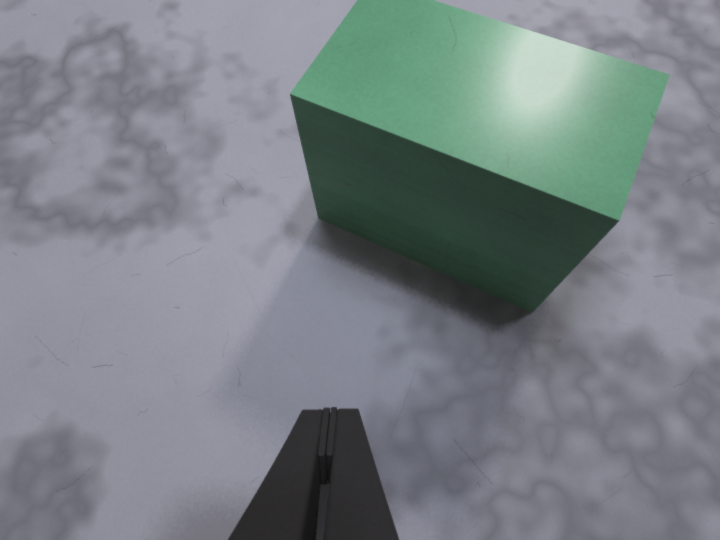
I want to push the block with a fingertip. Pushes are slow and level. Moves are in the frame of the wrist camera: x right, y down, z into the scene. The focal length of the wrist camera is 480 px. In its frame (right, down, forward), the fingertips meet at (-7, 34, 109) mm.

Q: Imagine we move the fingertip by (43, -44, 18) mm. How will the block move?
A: It slides, and turns counterclockwise by about 25° (seen from above).

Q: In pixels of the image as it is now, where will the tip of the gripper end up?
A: (499, 232)
